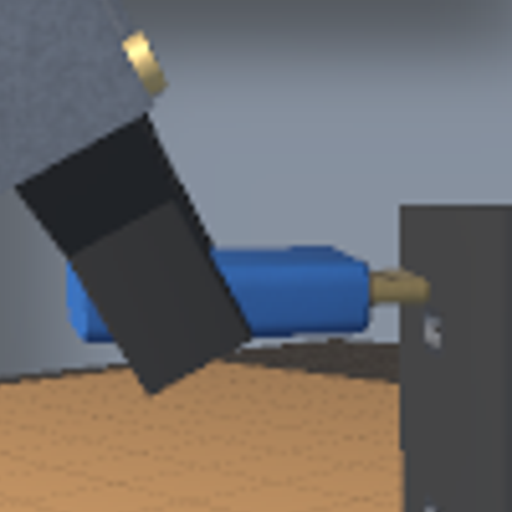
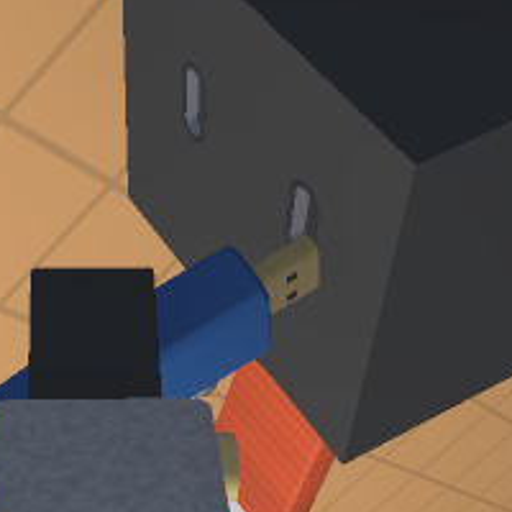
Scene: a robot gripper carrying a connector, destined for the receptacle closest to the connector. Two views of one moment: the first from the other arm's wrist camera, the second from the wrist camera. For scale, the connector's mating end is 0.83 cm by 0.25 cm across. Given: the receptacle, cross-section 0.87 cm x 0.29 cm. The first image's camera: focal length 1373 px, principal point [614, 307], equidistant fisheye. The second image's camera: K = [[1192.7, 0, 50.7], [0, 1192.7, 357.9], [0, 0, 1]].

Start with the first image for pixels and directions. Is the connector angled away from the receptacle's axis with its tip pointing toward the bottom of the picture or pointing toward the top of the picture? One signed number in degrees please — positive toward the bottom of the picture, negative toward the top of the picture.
-1
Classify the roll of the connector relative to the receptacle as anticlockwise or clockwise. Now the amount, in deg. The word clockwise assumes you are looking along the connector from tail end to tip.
clockwise, 6°
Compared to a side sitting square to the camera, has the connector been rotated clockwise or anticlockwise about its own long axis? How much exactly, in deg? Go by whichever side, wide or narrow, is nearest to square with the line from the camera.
Unclear from this view: somewhere between 24° clockwise and 5° anticlockwise. A closer look or another angle would help.
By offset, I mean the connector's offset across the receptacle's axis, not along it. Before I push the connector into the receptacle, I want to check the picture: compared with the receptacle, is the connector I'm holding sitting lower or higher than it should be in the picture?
higher
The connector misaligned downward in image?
No
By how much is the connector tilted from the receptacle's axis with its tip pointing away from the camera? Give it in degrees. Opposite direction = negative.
11
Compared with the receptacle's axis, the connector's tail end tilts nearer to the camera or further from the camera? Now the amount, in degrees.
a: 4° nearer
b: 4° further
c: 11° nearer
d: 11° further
c
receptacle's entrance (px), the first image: [432, 331]
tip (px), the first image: [415, 286]
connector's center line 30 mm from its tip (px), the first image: [120, 295]
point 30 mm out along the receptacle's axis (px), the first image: [135, 337]
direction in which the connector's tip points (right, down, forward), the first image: [0.86, -0.03, 0.50]
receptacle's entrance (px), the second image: [301, 221]
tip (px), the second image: [313, 260]
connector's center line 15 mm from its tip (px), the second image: [180, 340]
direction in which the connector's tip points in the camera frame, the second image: [0.85, -0.51, 0.07]
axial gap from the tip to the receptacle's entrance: 1.8 mm
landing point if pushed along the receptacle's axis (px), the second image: [329, 252]
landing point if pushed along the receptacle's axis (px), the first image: [432, 286]
